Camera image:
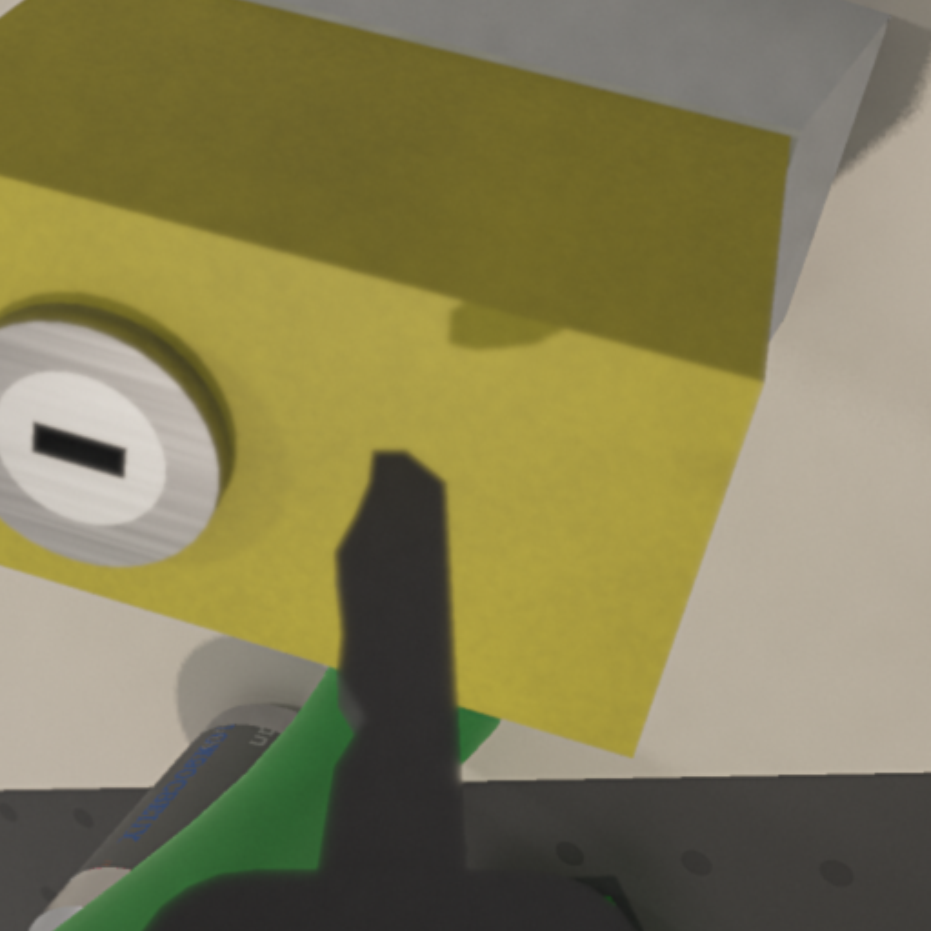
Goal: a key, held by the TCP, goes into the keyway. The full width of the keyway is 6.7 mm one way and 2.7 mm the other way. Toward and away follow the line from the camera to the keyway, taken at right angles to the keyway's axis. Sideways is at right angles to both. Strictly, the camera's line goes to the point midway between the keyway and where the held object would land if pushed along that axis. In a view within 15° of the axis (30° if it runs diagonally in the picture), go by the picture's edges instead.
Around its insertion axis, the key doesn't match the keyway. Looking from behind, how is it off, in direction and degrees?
Counter-clockwise by 9°
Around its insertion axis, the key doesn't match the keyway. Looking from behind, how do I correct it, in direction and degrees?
Clockwise by 9°
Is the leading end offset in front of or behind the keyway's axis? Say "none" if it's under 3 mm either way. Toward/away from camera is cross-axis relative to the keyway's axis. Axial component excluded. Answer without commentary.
in front
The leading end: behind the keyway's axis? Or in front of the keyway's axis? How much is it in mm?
in front, 17.7 mm
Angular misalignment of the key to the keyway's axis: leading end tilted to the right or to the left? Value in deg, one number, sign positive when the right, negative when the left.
-13
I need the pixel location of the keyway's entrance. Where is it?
[79, 449]
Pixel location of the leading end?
[389, 465]
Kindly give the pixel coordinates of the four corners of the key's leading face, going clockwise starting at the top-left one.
[372, 449], [405, 449], [405, 481], [372, 481]
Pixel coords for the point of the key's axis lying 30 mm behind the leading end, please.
[389, 909]
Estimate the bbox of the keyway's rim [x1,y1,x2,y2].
[32, 420, 127, 479]
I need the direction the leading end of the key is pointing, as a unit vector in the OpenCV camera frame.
[0.00, -0.54, 0.84]
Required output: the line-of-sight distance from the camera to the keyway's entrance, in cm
10.6 cm
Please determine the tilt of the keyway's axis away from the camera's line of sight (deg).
44°
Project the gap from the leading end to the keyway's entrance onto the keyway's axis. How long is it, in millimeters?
7.0 mm
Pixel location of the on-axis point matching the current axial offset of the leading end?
[32, 512]
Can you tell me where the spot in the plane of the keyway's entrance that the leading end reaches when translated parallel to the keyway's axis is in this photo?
[418, 399]
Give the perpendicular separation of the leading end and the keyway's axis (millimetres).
24.3 mm
